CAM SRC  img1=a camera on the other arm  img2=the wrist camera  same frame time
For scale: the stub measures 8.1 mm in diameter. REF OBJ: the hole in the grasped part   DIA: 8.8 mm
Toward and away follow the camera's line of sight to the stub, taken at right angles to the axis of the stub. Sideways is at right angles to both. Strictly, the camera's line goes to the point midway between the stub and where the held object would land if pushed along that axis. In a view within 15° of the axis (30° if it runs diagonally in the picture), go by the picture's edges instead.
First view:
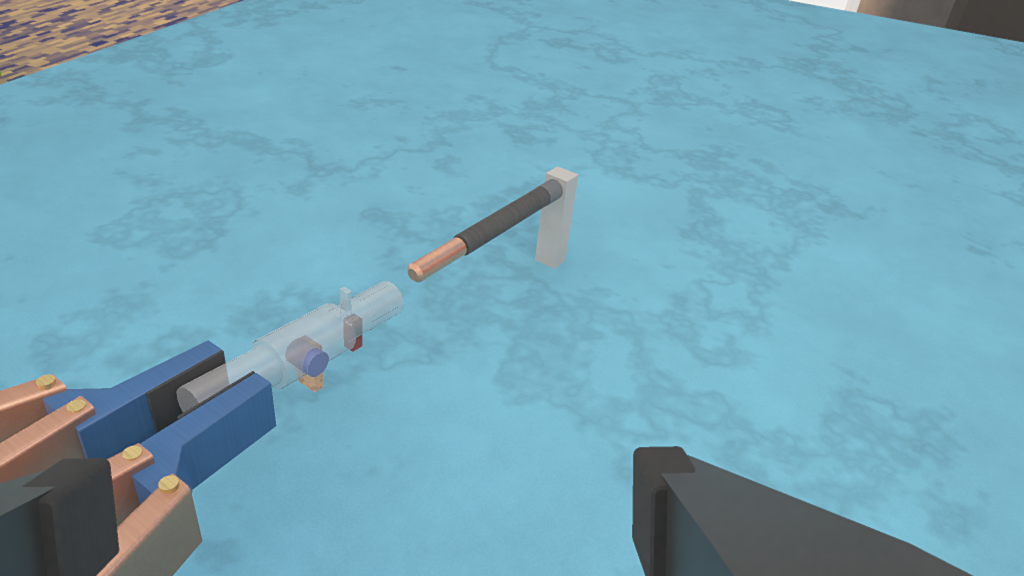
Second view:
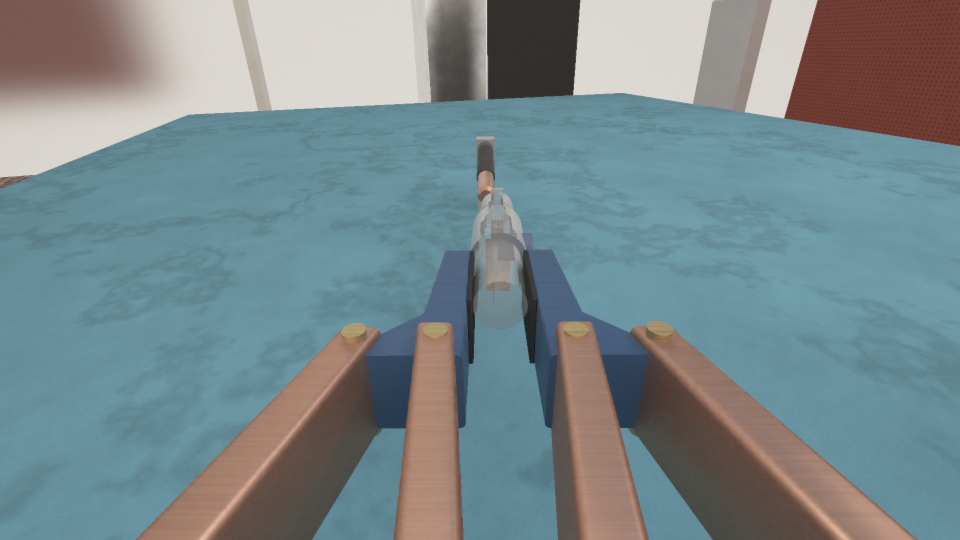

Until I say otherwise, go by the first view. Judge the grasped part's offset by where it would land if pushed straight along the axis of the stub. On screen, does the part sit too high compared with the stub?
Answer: No
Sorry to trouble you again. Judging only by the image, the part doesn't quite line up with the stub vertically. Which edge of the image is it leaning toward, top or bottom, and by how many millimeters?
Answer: Bottom, 3.1 mm
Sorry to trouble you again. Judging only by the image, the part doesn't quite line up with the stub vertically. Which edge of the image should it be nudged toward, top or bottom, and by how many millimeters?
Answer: Top, 3.1 mm
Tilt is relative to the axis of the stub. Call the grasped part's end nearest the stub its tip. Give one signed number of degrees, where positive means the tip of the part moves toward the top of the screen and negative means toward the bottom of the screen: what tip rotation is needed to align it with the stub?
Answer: 2
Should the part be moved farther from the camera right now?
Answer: Yes
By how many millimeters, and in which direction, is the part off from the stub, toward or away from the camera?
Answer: 3.1 mm toward the camera
